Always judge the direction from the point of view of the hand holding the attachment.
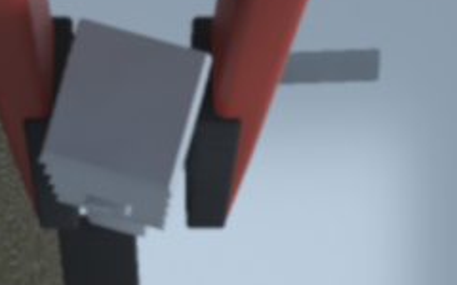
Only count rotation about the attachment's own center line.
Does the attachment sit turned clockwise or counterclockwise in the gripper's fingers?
clockwise
